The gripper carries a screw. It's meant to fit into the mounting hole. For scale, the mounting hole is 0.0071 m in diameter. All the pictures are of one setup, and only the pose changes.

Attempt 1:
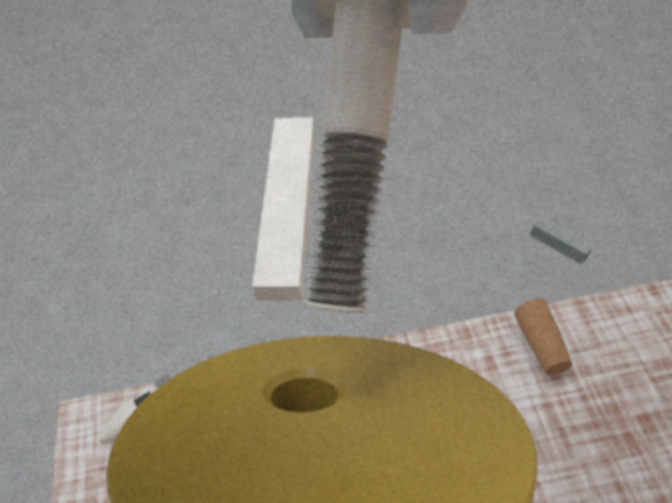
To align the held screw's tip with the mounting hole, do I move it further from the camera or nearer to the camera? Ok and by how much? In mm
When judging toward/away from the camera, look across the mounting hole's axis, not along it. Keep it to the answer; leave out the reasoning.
Further, 3.5 mm
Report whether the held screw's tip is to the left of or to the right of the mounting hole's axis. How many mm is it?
Right, 3.4 mm

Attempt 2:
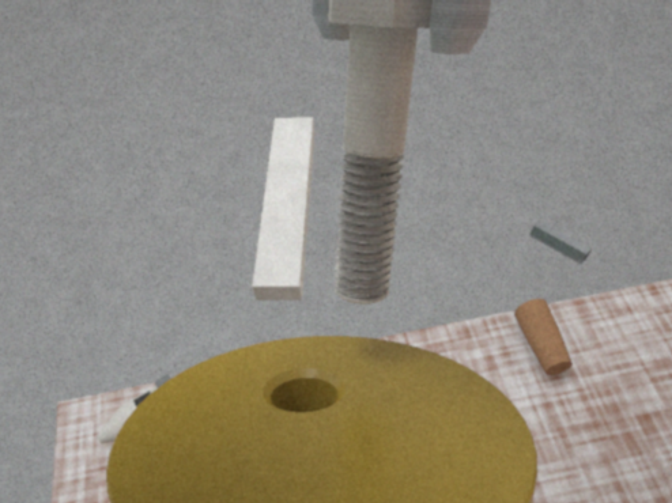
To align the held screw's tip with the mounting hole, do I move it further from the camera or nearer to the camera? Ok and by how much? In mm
Nearer, 5.9 mm
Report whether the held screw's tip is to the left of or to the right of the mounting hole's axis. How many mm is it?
Right, 6.3 mm

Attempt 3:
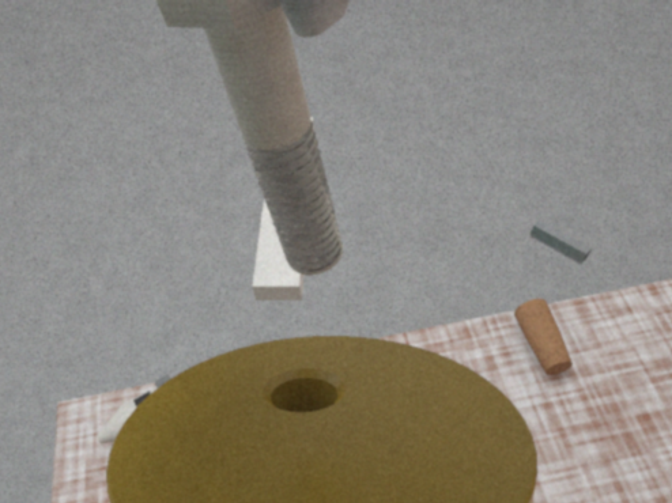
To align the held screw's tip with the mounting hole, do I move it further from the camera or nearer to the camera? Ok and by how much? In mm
Nearer, 4.4 mm
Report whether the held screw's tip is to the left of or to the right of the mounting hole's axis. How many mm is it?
Right, 1.8 mm

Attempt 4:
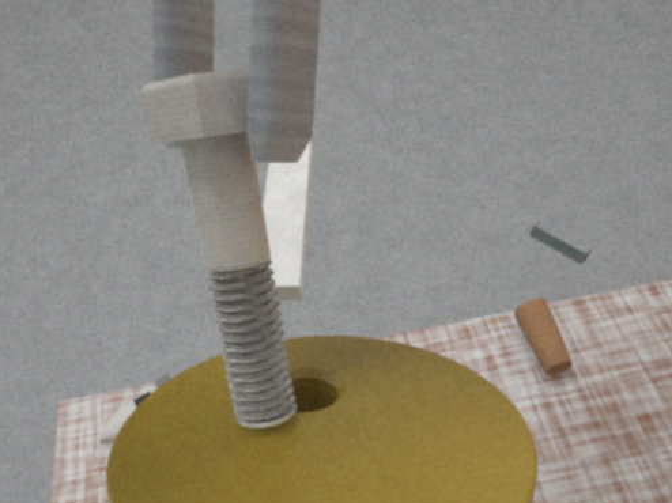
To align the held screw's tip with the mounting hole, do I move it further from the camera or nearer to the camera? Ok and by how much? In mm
Further, 4.9 mm
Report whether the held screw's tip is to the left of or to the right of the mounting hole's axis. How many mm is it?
Left, 3.9 mm

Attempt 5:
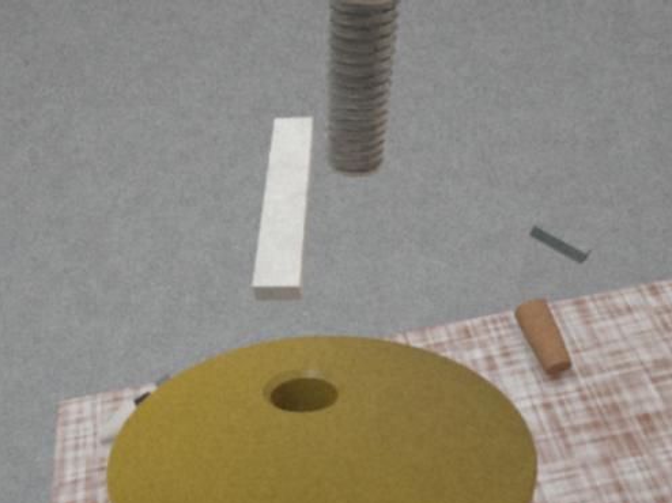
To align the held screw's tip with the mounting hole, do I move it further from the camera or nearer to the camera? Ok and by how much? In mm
Nearer, 6.4 mm
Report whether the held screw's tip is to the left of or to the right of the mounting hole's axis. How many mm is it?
Right, 5.6 mm

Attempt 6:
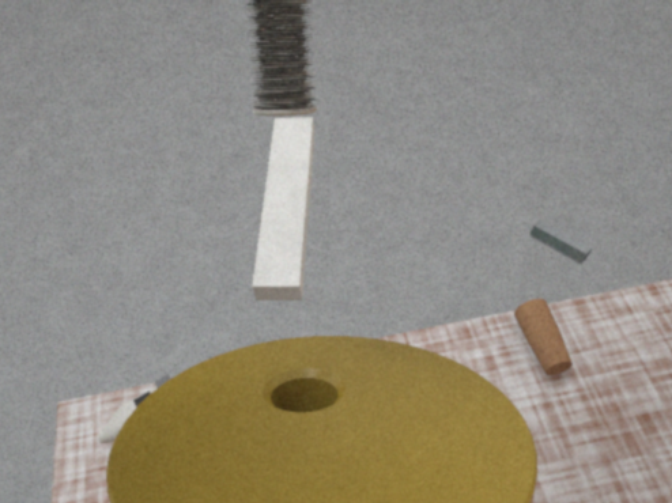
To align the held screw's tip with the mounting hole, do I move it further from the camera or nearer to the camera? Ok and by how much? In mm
Nearer, 3.9 mm
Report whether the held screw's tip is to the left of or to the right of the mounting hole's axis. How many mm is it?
Left, 0.4 mm

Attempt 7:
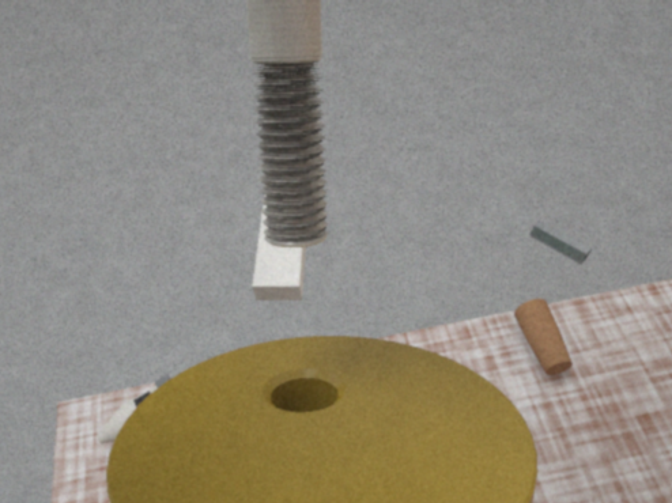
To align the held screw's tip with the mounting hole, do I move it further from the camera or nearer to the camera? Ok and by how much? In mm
0.0 mm
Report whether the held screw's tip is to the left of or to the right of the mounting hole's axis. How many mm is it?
0.0 mm

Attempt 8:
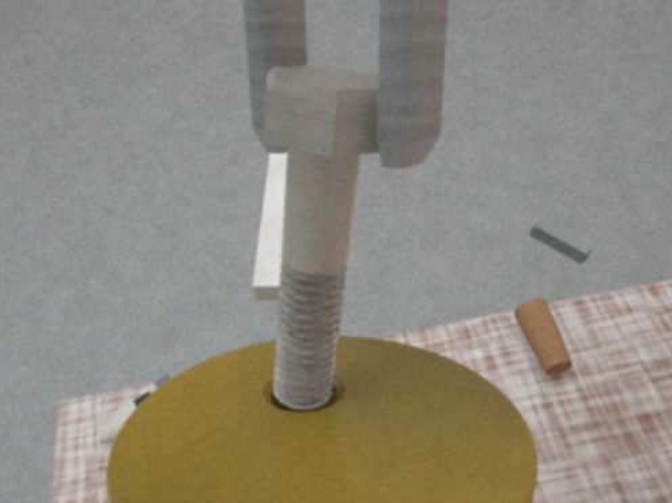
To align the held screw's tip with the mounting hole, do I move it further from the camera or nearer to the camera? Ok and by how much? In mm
Further, 1.5 mm
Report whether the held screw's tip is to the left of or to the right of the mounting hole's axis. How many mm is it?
Left, 0.2 mm
